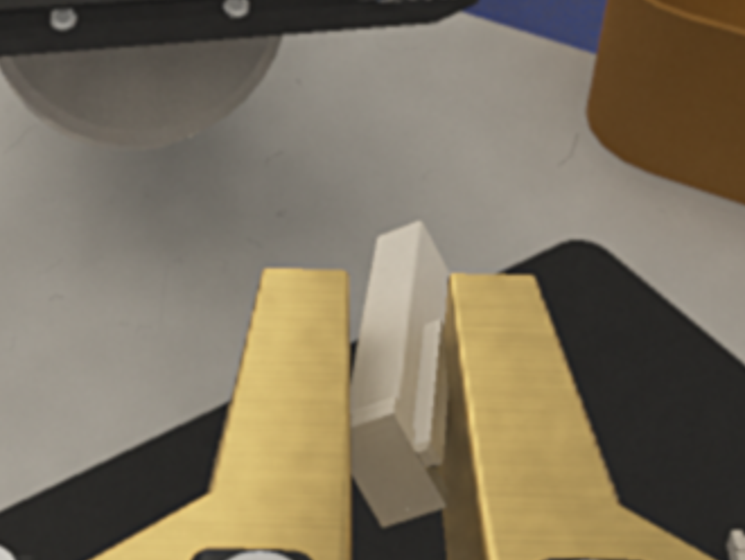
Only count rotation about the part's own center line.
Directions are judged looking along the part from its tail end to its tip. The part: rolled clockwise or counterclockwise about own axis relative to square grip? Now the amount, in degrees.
Counterclockwise, 29°
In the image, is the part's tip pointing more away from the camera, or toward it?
Away
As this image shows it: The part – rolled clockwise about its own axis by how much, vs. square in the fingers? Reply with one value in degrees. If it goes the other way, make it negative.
-29
